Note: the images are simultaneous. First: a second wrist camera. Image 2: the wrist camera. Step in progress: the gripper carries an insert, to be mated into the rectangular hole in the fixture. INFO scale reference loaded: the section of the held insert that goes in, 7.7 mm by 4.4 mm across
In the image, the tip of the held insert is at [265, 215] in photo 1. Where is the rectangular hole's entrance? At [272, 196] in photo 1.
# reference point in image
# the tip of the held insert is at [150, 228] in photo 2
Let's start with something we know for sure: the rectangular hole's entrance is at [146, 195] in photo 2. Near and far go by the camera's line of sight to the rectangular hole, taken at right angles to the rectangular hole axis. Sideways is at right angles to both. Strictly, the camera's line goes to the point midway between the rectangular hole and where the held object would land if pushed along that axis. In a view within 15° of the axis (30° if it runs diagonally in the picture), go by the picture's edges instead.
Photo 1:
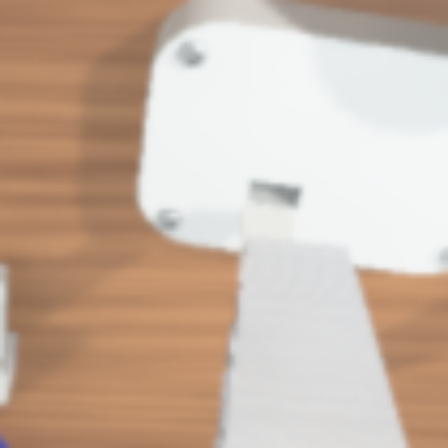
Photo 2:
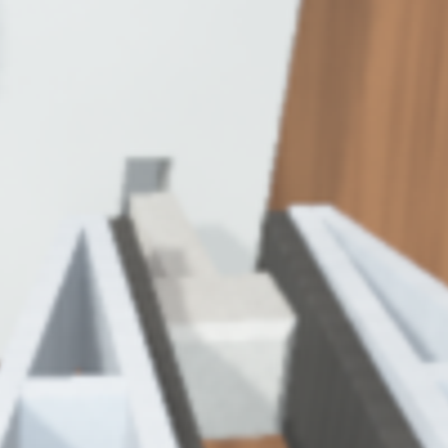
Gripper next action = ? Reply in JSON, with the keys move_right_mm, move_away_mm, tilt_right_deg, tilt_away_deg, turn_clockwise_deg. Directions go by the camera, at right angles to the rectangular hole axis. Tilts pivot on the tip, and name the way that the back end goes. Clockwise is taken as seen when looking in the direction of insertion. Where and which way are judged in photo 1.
{"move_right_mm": 1.1, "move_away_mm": 0.5, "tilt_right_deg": -3, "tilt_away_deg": -2, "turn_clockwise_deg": 2}
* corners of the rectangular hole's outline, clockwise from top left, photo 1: [250, 181], [300, 188], [295, 210], [245, 204]
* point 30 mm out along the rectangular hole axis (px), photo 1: [270, 339]
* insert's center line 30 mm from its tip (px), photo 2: [223, 387]
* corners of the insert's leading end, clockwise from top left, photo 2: [130, 194], [173, 192], [169, 261], [127, 263]
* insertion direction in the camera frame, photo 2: [-0.05, -0.54, 0.84]
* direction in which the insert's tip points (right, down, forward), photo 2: [-0.07, -0.48, 0.87]
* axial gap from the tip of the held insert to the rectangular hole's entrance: 5 mm
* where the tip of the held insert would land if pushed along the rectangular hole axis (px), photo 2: [142, 204]
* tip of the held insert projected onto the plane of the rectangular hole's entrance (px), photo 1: [266, 193]

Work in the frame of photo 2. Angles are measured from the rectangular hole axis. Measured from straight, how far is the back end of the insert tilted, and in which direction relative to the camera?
3°, toward the camera

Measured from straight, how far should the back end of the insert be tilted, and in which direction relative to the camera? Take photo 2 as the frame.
3°, away from the camera
